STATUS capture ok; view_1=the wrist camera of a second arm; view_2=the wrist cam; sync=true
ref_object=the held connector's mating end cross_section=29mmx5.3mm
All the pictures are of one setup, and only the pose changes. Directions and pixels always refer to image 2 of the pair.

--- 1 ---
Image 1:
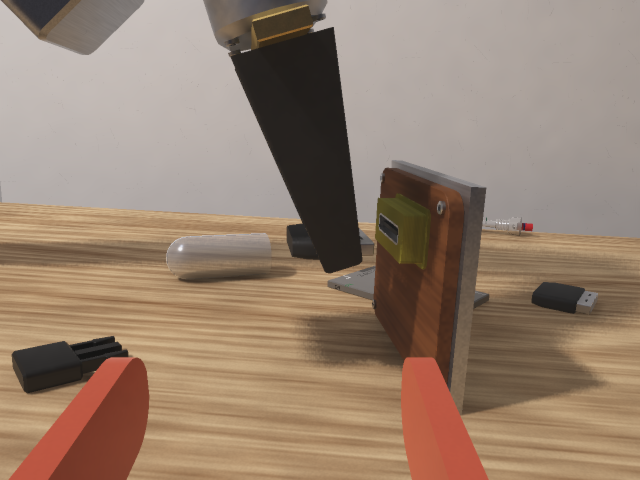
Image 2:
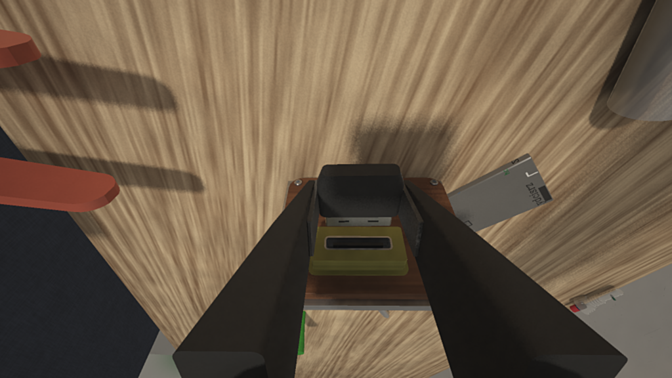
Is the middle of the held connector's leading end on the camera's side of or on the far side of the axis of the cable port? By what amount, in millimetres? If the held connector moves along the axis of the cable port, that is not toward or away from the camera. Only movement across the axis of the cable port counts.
5.3 mm to the far side
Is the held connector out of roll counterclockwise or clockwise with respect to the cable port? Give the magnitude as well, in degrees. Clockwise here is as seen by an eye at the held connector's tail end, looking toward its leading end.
0 deg
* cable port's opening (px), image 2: [358, 242]

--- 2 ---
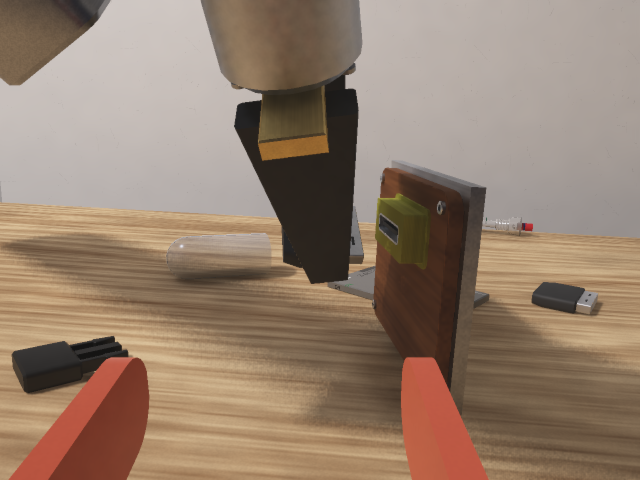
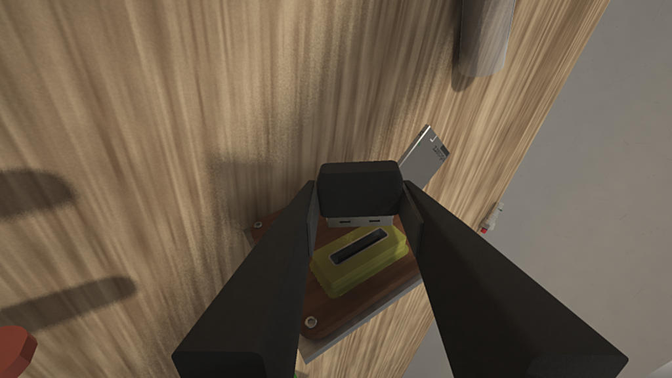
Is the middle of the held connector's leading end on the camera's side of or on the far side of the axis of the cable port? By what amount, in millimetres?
3.8 mm to the far side
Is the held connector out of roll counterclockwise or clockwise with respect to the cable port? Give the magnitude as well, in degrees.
33 deg clockwise
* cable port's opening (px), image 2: [359, 245]
